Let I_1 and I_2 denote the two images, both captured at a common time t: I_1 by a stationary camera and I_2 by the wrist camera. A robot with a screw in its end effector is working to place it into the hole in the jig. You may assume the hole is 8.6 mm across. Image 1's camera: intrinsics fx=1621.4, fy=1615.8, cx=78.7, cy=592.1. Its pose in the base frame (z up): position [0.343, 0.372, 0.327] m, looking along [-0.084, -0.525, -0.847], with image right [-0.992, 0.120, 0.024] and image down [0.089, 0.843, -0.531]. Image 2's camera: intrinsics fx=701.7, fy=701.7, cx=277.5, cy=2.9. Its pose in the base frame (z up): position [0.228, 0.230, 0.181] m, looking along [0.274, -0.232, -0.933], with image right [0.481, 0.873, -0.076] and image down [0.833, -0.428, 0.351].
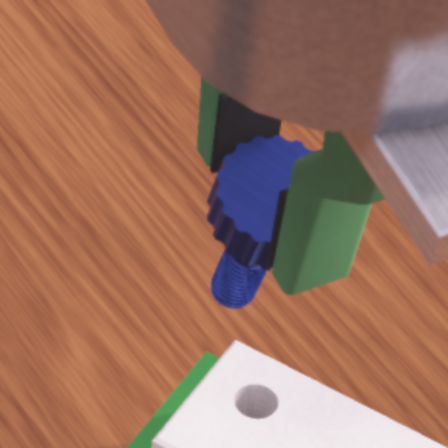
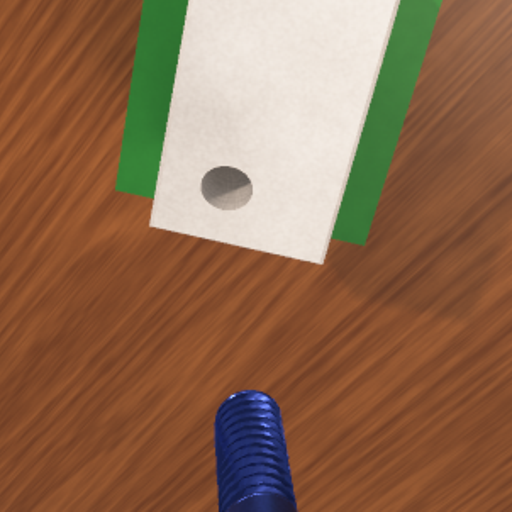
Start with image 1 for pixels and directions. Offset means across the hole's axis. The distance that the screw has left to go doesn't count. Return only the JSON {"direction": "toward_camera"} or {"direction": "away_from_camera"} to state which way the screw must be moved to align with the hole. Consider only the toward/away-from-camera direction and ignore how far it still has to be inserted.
{"direction": "away_from_camera"}

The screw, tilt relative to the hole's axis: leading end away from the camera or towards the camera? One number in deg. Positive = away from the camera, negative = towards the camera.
+13.7

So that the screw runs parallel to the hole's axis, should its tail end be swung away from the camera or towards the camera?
away

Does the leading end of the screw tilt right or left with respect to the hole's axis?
left

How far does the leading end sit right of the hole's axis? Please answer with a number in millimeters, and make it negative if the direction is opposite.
-7.5

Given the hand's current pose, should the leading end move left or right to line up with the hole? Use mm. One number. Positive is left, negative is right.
-7.5
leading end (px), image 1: [232, 289]
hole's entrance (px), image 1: [256, 401]
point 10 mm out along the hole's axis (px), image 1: [262, 367]
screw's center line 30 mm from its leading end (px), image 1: [275, 196]
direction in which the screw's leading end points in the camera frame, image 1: [-0.13, 0.29, 0.95]
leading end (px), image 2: [247, 417]
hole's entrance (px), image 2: [226, 188]
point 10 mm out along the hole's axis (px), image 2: [217, 228]
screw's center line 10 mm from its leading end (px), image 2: [255, 489]
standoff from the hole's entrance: 35.9 mm
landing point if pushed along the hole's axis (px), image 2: [272, 222]
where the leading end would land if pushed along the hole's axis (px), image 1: [212, 420]

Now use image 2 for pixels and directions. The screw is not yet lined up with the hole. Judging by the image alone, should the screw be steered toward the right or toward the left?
Toward the left

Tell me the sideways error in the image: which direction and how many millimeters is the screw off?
Right, 8.4 mm

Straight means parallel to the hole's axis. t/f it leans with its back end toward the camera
true

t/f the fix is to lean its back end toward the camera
false
